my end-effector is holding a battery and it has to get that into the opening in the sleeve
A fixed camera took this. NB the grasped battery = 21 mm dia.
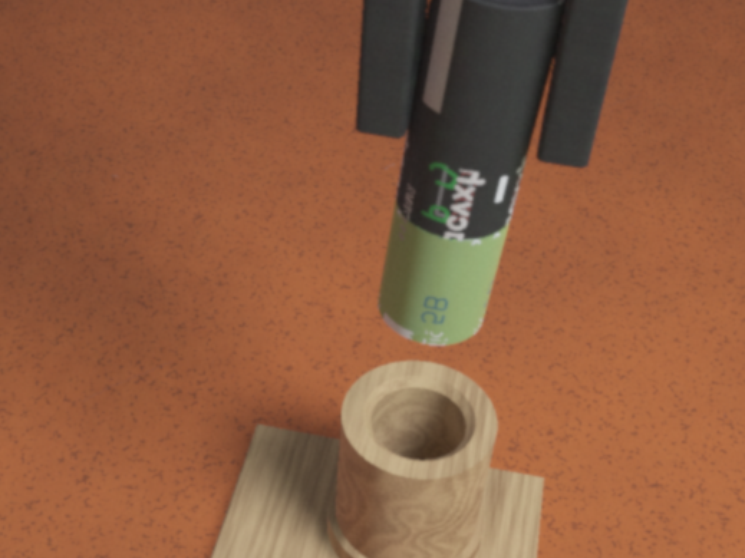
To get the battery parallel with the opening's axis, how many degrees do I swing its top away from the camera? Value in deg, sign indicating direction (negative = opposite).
-1
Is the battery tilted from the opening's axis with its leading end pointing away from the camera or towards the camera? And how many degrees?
1° towards
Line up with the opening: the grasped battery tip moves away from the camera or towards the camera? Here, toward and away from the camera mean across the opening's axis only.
away
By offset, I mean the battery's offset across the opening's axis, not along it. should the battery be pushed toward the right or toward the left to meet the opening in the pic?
toward the right
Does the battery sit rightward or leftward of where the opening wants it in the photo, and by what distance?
Leftward, 0.9 mm
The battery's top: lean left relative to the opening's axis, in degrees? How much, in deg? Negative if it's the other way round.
-4
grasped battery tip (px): (430, 308)
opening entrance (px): (419, 417)
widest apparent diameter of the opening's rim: 96 px
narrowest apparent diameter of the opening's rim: 72 px
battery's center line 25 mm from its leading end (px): (452, 208)
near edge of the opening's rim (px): (414, 453)
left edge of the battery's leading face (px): (377, 299)
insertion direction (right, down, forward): [-0.03, 0.71, 0.70]
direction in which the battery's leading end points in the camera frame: [-0.09, 0.71, 0.70]
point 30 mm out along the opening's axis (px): (432, 324)
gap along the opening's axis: 44.4 mm
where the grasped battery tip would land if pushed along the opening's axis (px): (410, 452)
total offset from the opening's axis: 10.8 mm
